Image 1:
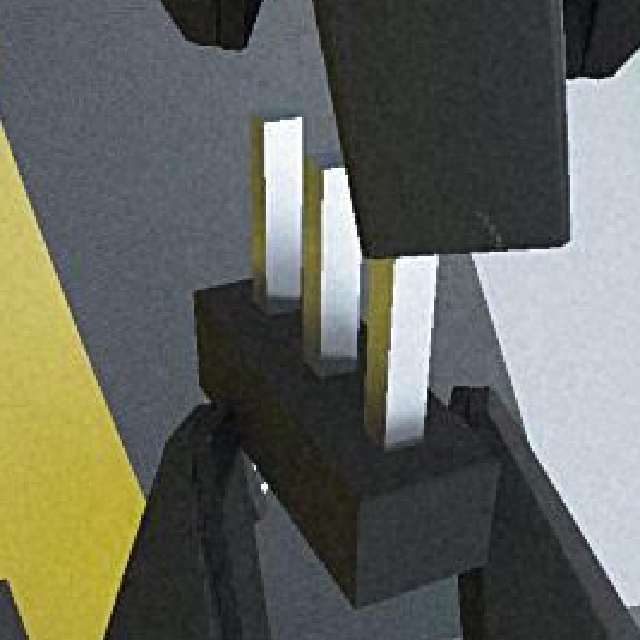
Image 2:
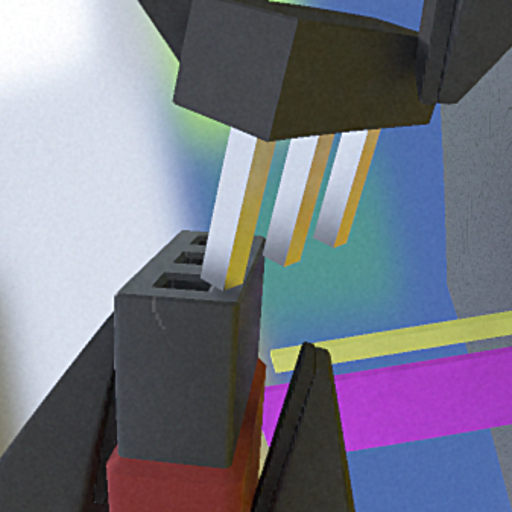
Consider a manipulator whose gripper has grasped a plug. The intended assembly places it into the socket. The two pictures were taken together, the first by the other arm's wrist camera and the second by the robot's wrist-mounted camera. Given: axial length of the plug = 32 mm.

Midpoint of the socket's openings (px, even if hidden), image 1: (464, 113)
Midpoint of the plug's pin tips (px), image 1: (334, 159)
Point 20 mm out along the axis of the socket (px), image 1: (482, 298)
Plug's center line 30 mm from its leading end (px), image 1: (328, 452)
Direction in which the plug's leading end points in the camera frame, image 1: [0.04, -0.79, -0.62]
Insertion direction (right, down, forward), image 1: [-0.14, -0.65, -0.74]
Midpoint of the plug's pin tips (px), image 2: (281, 258)
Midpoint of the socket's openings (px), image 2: (203, 258)
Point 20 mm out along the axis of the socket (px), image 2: (211, 111)
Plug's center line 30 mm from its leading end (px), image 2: (340, 33)
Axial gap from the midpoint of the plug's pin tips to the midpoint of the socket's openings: 0.16 cm
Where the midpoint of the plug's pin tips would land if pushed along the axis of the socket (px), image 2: (280, 270)
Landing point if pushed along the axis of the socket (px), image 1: (330, 142)
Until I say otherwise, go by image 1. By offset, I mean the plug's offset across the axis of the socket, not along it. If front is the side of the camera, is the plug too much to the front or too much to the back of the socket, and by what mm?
Too much to the front, 1.6 mm.
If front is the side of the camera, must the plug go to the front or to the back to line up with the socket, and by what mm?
To the back, 1.6 mm.
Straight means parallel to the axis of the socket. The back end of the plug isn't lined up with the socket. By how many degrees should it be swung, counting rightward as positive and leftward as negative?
+11°
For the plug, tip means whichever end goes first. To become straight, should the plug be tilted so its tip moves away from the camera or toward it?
It should be tilted so its tip moves toward the camera.
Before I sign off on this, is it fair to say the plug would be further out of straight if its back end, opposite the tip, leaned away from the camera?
No
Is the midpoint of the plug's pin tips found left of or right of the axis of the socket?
Left
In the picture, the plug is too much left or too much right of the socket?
Too much left
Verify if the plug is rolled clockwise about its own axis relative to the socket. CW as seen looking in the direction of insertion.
Yes
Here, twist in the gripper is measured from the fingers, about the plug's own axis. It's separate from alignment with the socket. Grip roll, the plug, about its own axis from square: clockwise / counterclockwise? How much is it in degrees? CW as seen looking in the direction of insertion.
Clockwise, 33°
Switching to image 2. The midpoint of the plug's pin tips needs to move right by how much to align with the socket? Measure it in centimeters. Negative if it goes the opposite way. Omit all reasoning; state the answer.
-1.04
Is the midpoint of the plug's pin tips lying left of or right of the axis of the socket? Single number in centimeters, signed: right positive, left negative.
1.04
